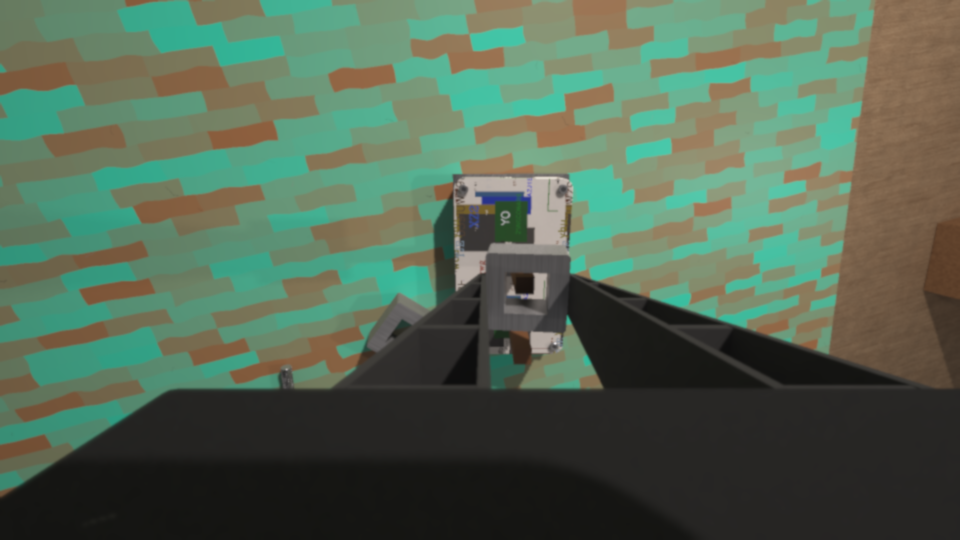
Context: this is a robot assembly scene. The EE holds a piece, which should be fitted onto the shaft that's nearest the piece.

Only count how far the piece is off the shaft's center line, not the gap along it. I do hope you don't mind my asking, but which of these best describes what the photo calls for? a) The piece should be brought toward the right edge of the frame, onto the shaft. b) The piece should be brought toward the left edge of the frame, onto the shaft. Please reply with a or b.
b
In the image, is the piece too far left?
No
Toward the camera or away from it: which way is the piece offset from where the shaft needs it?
Toward
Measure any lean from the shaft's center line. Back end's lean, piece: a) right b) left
b
